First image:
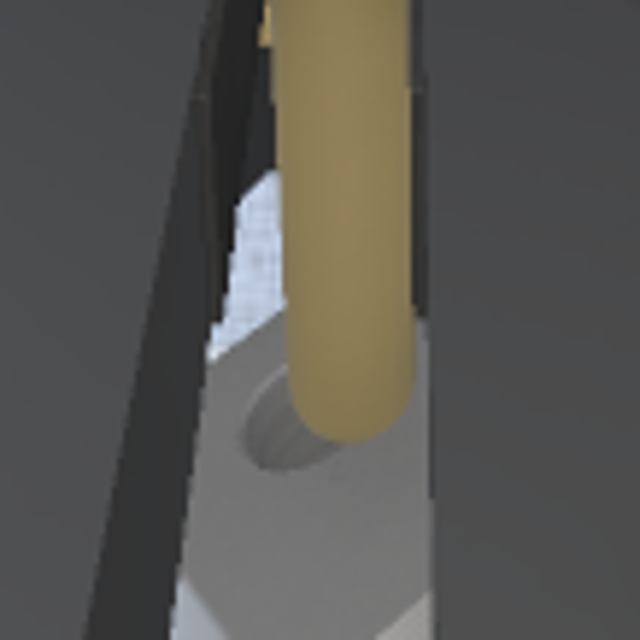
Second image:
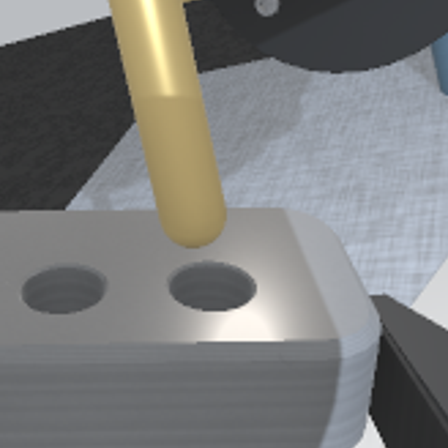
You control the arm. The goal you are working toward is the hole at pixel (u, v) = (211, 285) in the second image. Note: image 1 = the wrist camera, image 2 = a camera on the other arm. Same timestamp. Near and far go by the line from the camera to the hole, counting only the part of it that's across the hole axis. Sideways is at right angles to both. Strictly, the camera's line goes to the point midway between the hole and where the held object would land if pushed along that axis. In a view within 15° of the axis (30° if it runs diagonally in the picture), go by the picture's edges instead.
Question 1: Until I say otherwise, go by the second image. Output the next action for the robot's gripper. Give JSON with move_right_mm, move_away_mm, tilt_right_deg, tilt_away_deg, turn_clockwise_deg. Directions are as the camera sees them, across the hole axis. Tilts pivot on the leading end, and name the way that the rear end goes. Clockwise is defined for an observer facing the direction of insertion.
{"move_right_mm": 1.6, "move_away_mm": -6.1, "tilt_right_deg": 14, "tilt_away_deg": -12, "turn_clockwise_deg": 0}
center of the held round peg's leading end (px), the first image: (353, 419)
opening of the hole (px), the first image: (310, 406)
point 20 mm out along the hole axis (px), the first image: (210, 170)
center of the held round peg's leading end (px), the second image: (199, 245)
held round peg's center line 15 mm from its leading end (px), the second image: (174, 131)
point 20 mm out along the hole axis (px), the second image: (217, 131)
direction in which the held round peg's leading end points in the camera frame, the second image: [0.23, 0.96, 0.19]
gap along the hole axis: 2 mm
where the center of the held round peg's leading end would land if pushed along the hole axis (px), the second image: (199, 258)
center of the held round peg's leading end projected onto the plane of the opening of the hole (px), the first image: (362, 441)
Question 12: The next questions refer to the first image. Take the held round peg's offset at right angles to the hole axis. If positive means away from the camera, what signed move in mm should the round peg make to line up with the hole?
+6 mm
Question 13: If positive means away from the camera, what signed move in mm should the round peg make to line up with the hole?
+6 mm
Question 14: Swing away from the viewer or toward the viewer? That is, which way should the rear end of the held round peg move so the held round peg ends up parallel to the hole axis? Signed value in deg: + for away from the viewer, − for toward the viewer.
11
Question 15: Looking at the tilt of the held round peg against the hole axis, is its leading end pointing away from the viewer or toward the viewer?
away
